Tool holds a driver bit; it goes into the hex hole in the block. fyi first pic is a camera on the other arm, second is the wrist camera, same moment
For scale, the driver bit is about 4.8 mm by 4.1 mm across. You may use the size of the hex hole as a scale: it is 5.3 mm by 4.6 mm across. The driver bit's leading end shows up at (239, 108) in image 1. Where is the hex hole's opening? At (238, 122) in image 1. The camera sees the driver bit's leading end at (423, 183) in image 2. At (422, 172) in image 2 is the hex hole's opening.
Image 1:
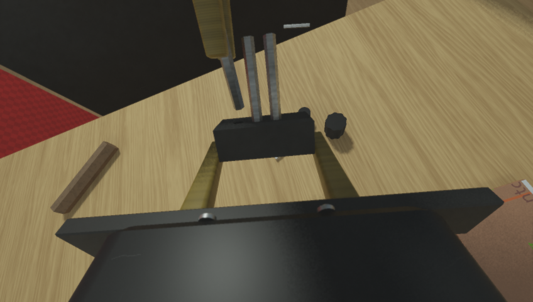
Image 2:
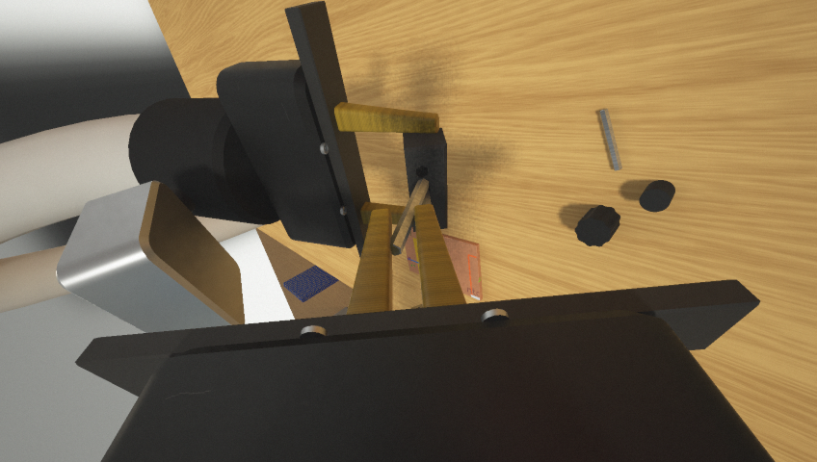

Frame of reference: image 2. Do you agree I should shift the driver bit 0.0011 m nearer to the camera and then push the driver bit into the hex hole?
No. Swing the driver bit's rear end 17° to the right and 4° further from the camera, pivoting on its tip. Then make that move, and guide it straight in.

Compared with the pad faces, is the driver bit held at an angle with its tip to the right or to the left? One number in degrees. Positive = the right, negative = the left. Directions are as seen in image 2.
18

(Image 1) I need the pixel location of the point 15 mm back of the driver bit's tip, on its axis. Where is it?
(230, 73)

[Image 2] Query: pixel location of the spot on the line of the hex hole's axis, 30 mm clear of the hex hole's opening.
(429, 220)

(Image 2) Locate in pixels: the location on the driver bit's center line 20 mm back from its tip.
(410, 213)

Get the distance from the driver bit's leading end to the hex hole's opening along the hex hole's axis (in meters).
0.0061

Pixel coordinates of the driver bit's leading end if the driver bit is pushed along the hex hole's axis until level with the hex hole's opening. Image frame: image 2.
(422, 174)

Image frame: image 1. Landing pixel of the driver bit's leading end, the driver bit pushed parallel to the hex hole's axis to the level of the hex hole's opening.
(241, 121)

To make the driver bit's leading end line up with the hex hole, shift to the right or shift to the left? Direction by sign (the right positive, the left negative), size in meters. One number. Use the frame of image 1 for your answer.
-0.0011

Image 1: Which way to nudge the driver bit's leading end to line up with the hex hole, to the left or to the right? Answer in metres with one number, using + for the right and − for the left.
-0.0011

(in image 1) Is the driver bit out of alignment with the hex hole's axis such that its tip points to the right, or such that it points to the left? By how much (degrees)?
6° right
